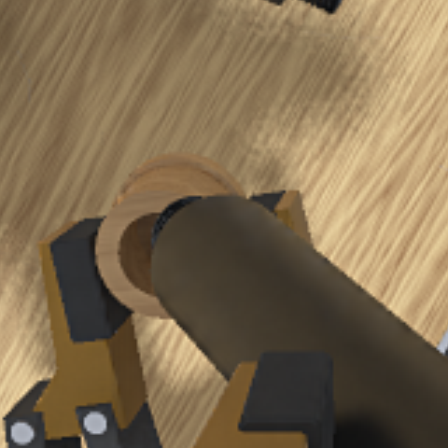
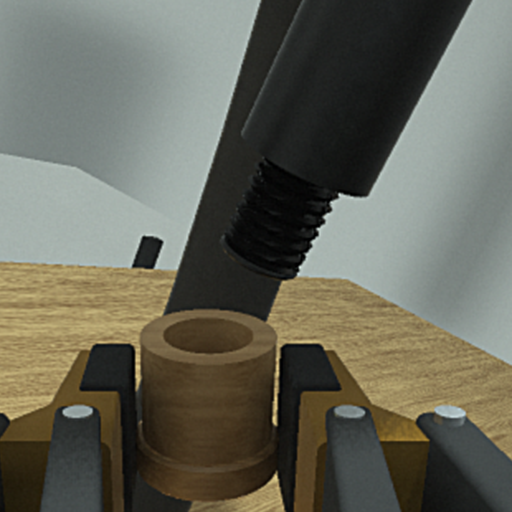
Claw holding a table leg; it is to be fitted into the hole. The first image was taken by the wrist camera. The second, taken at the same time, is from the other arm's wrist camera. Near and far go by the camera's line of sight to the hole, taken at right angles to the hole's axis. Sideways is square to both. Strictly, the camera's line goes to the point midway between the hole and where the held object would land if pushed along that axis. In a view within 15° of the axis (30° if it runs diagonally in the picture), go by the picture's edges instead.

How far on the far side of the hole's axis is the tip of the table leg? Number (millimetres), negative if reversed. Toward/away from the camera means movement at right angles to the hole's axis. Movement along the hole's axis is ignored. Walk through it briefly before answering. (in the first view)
The first view: tip at (192, 237), hole at (162, 255)
The second view: tip at (257, 259), hole at (208, 334)
Let g be the gap along the axis, d the offset away from the first view's camera, and s the offset to the right in the first view
s ≈ 3.0 mm
In the first view it looks -5.7 mm out along the axis: 0.32 g + 0.95 d - 0.02 s = -5.7
In the second view it looks 13.9 mm out along the axis: 0.92 g - 0.31 d - 0.25 s = 13.9
Solving: g = 12.5 mm, d = -10.1 mm
Answer: -10.1
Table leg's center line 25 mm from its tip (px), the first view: (231, 275)
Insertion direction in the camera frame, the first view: [-0.01, -0.40, 0.92]
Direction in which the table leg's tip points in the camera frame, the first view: [-0.40, -0.37, 0.84]
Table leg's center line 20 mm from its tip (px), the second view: (307, 158)
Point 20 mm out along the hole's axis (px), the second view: (209, 228)
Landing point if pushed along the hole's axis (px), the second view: (254, 323)
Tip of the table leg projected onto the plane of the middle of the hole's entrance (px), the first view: (202, 220)
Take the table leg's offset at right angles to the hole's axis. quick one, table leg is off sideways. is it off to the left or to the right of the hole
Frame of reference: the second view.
to the right
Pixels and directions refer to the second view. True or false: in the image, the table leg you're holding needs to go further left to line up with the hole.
True
